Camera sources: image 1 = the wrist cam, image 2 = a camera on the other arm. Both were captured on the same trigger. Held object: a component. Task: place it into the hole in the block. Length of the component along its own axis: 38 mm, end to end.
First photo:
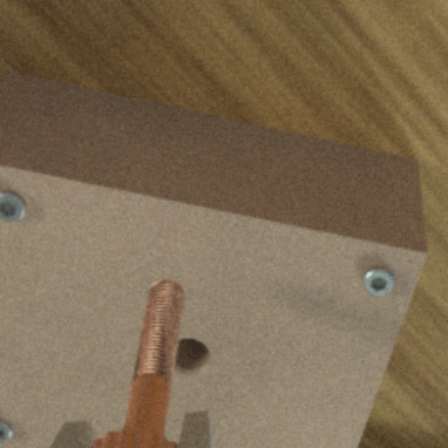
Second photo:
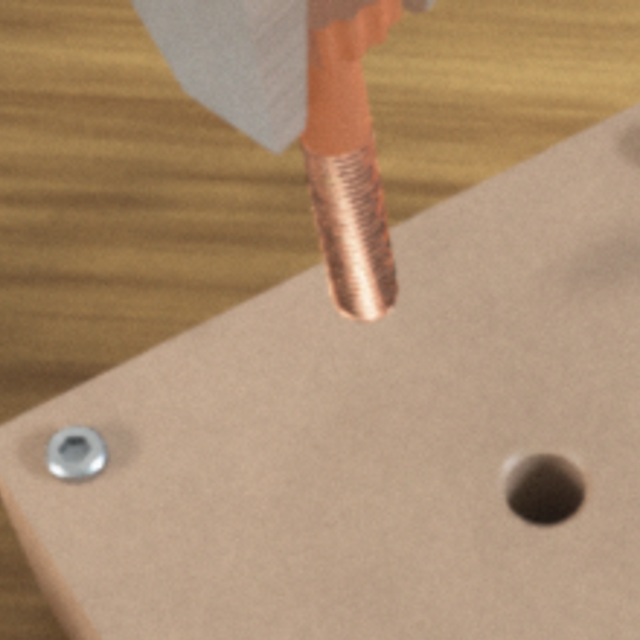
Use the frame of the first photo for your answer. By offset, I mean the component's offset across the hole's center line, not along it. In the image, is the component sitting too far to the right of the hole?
No

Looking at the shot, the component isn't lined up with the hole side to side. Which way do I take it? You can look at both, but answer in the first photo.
Right

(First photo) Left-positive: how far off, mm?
4.4 mm

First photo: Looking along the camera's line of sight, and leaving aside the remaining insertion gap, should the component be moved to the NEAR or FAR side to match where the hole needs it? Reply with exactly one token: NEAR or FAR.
FAR

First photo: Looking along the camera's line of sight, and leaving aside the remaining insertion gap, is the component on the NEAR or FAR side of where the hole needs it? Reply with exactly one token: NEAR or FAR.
NEAR
